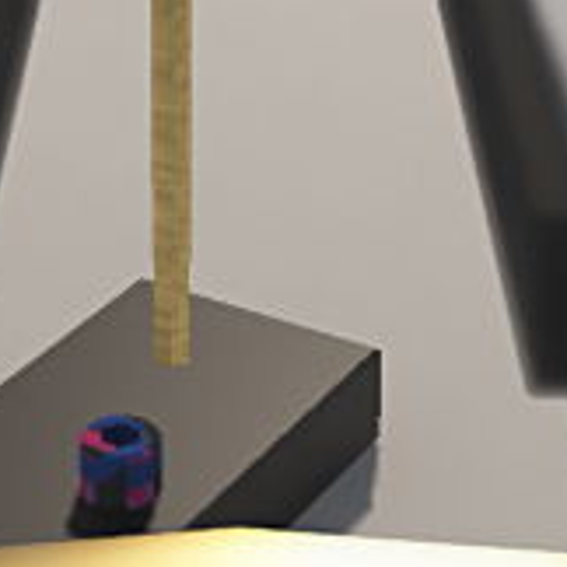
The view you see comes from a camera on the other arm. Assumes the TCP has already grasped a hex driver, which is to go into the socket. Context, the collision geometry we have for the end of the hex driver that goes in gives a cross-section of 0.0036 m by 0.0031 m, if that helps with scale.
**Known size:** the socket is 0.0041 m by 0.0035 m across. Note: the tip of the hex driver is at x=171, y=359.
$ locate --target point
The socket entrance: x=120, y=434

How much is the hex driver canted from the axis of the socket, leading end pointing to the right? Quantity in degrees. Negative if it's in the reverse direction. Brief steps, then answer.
Leading end at x=171, y=359
30 mm back along its center line: x=171, y=53
If it were straight, that would be at x=169, y=56
The difference has a component of 1.9 px to the right
At about 11.44 px/mm, that's 1.9 / 11.44 = 0.2 mm
Its back end leans asin(0.2 / 30) = 0° that way
Final answer: 0
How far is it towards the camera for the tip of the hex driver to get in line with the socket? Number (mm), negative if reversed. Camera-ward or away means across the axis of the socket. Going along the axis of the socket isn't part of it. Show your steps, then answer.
Leading end at x=171, y=359, socket at x=120, y=434
Gap along the axis ≈ 5.4 mm
Pushed straight in, it lands at x=172, y=411
Its miss has a component of 22.3 px further from the camera
Scale that way ≈ 5.95 px/mm
Offset = 22.3 / 5.95 = 3.7 mm
Final answer: 3.7
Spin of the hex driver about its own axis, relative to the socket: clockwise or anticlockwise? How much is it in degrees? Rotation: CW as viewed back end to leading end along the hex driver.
Hard to tell from this view: somewhere between 7° clockwise and 31° anticlockwise. I'd look again from closer, or from another side.
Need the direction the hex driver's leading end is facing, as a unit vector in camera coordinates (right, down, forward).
[-0.01, 0.96, 0.29]
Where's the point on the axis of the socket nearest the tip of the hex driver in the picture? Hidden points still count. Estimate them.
x=119, y=382
